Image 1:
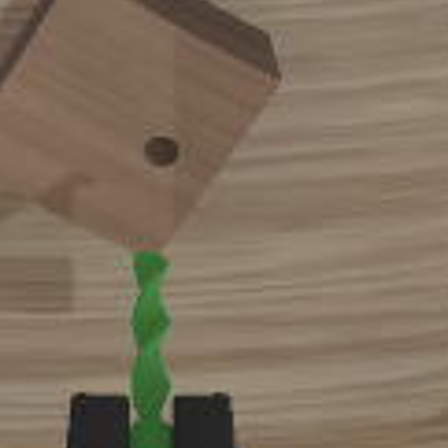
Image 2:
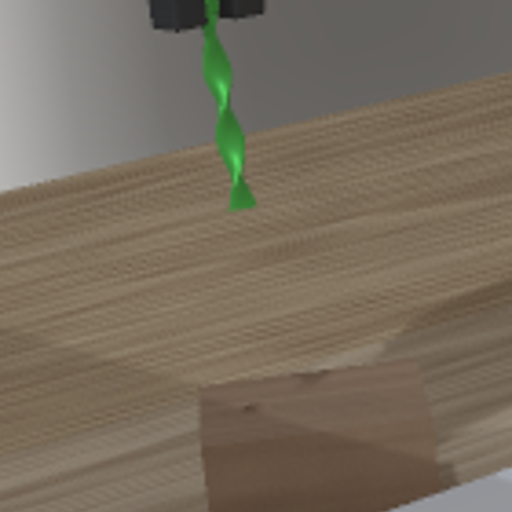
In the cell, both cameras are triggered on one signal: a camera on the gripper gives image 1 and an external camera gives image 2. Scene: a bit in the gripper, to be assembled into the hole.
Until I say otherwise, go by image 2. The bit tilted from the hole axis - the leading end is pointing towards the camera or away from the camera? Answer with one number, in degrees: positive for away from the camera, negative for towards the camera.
-6

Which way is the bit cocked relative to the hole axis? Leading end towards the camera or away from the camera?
towards

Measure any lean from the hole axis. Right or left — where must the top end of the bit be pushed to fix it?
It must be pushed to the right.

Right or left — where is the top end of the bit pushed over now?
It is pushed over to the left.
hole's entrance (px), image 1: [160, 151]
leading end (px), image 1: [151, 258]
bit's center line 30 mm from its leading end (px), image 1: [151, 399]
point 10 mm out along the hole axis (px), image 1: [161, 178]
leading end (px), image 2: [243, 208]
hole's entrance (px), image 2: [259, 407]
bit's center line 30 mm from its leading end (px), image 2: [212, 44]
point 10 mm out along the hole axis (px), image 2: [252, 354]
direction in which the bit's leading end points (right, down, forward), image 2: [0.18, 0.97, 0.18]
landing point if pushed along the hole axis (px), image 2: [269, 405]
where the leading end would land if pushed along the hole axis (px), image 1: [151, 148]
